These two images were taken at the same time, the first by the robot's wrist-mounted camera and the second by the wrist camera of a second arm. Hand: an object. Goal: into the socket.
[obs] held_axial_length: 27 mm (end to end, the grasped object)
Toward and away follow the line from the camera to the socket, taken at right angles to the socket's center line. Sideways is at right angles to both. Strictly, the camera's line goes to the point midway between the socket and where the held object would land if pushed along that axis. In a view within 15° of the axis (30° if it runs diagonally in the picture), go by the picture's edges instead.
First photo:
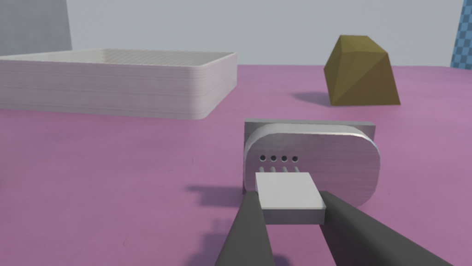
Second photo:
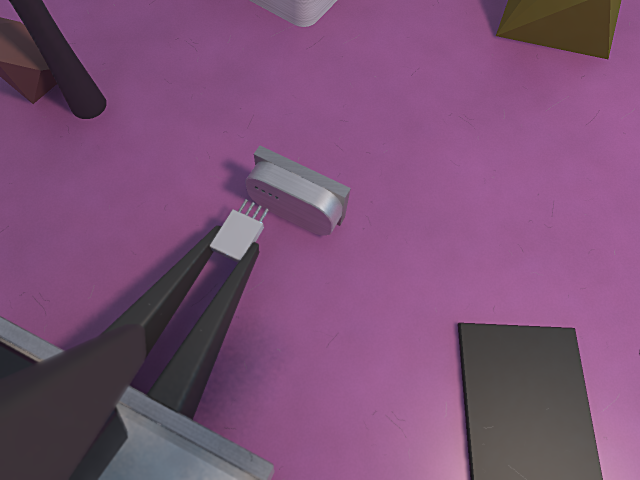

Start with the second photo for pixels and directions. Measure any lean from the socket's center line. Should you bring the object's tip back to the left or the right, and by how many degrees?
The right, 2°

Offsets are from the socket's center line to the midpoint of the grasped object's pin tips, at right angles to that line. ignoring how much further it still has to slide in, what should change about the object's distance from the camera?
make it closer

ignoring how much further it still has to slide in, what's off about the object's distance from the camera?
it's too far

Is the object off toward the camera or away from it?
away
